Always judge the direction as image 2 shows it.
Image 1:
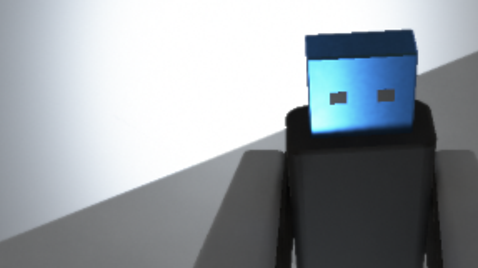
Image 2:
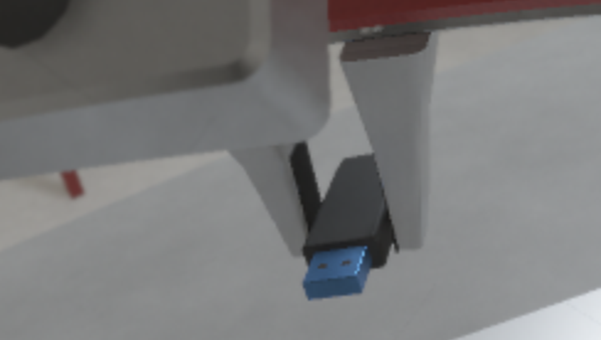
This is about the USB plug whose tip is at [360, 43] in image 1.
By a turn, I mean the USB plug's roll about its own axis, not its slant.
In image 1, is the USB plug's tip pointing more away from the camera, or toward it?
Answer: Toward

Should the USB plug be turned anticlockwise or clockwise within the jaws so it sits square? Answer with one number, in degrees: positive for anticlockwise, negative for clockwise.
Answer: -5

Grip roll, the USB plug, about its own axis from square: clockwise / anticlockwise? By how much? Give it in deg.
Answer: 5° anticlockwise

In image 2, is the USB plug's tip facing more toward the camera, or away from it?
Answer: Toward
